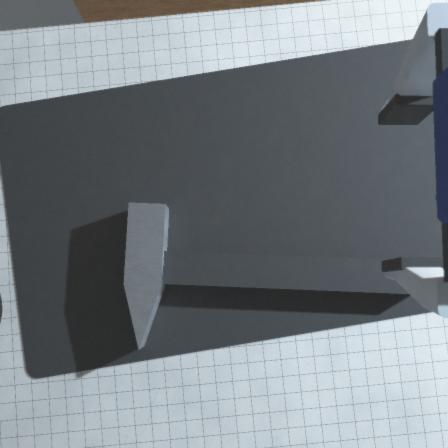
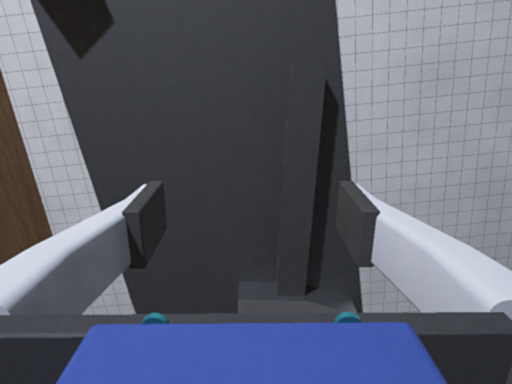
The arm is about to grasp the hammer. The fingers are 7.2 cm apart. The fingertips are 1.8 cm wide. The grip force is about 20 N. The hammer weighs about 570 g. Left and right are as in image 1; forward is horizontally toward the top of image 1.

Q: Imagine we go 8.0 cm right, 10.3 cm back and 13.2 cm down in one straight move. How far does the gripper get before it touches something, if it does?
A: All the way
